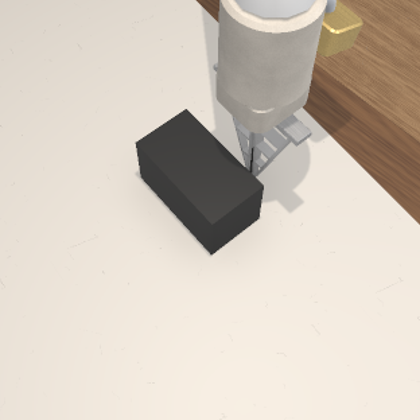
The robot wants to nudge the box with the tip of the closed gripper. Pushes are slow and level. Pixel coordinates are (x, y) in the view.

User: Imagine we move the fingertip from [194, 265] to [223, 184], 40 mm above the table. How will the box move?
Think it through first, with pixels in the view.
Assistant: In the view, it goes mostly up.
The center of mass is at [198, 181]. Projected to the push's height, it's at [198, 173].
The push's line passes right of the center of mass.
Pushing up, right of the center of mass, turns it counterclockwise.
Answer: It slides, and turns counterclockwise by about 30° (seen from above).
